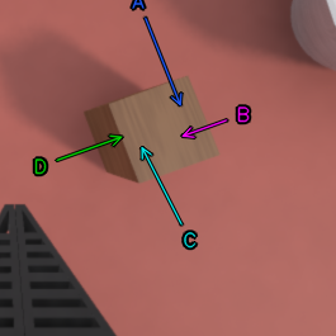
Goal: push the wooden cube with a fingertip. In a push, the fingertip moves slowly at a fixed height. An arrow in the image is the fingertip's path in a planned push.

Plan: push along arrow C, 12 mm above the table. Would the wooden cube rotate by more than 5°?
No
